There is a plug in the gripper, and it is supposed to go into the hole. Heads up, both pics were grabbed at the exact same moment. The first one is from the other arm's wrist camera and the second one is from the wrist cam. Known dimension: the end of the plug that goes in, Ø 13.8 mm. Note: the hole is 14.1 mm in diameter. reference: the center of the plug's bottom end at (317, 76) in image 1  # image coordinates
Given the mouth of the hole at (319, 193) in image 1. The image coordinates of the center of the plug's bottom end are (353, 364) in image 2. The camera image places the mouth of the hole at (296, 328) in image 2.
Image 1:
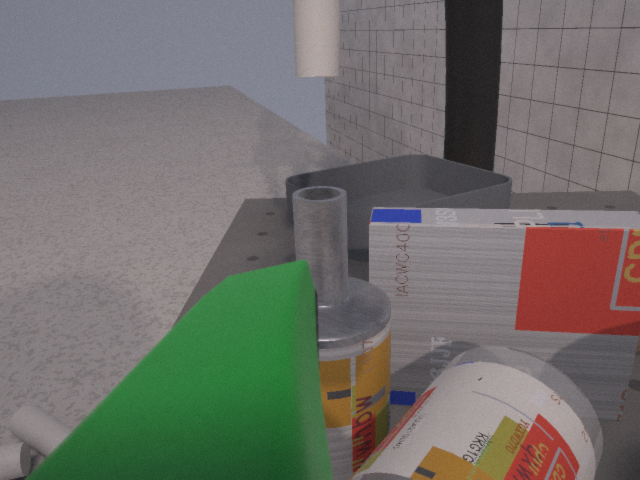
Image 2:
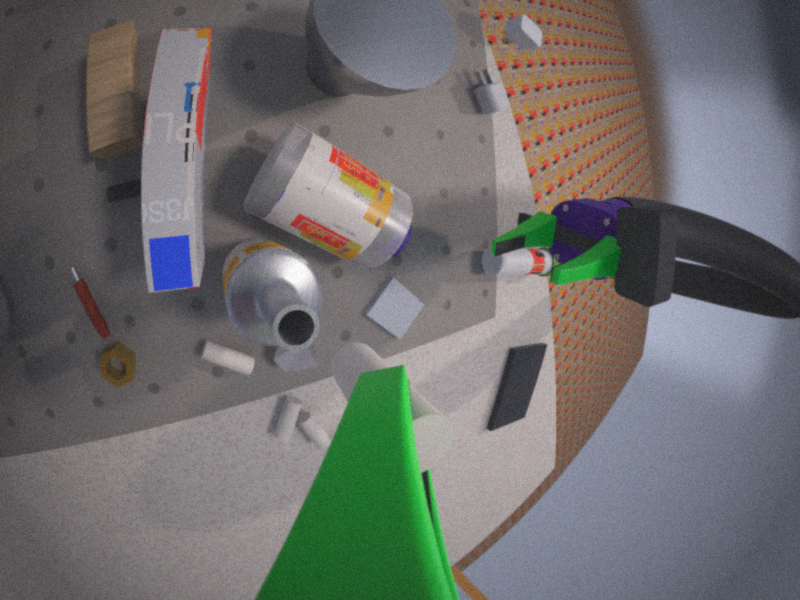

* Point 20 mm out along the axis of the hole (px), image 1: (317, 134)
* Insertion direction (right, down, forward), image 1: [0.03, 0.93, 0.37]
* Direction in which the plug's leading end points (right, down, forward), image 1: [0.01, 0.96, 0.28]
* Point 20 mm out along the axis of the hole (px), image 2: (312, 348)
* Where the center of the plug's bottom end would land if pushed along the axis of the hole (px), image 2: (311, 321)
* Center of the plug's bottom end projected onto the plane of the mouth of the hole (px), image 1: (321, 199)
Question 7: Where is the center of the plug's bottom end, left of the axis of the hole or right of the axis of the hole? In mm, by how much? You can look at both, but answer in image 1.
Right, 1 mm
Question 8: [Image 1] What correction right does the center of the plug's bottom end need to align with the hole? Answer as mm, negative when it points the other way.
-1
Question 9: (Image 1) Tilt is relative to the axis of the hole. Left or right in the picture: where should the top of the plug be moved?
Left
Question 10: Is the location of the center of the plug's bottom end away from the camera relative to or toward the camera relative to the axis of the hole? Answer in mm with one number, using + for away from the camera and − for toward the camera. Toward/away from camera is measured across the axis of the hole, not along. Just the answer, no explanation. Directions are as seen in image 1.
-6
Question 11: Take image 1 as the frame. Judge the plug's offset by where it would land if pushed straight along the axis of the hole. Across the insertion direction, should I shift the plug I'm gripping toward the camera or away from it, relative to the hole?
I should shift it away from the camera.
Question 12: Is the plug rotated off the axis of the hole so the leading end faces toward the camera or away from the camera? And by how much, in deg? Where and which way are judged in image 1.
Toward, 5°
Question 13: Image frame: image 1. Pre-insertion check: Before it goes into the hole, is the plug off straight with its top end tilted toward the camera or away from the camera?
Its top end is tilted 5° away from the camera.
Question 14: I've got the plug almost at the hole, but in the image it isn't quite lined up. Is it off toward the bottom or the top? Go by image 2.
top
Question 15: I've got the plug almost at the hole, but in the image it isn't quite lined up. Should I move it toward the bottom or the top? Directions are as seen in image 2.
bottom
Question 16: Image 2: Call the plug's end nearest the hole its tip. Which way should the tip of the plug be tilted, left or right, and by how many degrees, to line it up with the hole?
Left, 5 degrees
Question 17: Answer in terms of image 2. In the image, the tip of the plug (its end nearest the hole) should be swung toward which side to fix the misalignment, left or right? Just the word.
left
